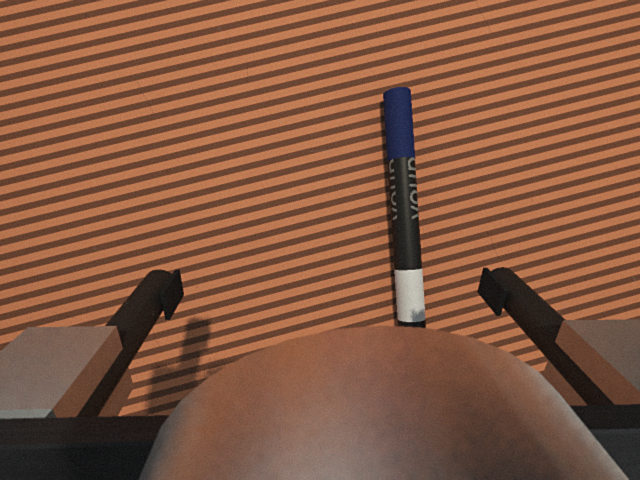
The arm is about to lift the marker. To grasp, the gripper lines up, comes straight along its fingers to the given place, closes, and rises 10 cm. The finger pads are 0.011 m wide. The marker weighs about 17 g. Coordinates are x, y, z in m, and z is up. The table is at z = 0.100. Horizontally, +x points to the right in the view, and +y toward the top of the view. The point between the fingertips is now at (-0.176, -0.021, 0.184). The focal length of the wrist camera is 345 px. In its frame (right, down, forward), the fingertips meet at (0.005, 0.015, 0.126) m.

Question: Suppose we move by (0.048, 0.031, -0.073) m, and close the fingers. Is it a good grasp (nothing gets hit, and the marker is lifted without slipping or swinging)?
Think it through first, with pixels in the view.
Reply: Open fingertips: (312, 213) and (497, 213)
Their height above the table: 0.011 m
Way in: clear.
The fingers overlap it by 0.008 m from their tips.
Width at the pads: 0.015 m
Once gripped, the pads press on it about 15° from head-on.
Weight: about 17 g
Center of mass: (404, 210)
The pads can hold that.
Answer: Yes
